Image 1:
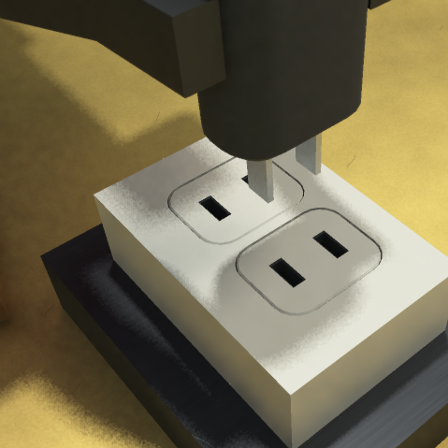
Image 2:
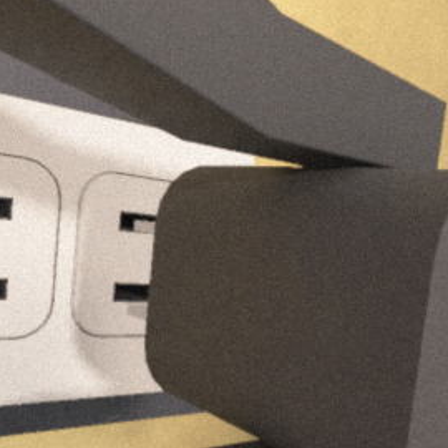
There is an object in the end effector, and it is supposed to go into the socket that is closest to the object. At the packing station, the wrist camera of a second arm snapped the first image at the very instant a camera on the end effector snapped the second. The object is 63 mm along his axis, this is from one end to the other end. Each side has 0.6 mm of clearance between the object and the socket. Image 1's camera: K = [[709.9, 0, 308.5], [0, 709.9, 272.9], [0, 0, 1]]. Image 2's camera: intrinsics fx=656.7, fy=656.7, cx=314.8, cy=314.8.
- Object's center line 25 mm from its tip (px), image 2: (245, 292)
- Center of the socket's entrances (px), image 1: (309, 258)
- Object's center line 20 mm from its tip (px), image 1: (282, 100)
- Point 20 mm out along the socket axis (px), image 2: (198, 272)
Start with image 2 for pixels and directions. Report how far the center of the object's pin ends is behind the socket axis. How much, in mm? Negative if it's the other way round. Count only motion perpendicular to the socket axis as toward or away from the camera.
-7
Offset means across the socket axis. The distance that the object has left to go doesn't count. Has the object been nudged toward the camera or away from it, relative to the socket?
Toward it
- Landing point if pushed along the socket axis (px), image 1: (286, 239)
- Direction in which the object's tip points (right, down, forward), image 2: [-0.68, -0.18, 0.71]
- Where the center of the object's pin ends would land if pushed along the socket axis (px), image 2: (98, 255)
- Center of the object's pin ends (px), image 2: (148, 268)
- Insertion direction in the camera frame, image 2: [-0.68, -0.18, 0.71]
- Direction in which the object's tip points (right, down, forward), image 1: [0.00, 0.65, 0.76]
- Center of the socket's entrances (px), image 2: (137, 258)
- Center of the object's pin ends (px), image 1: (285, 181)
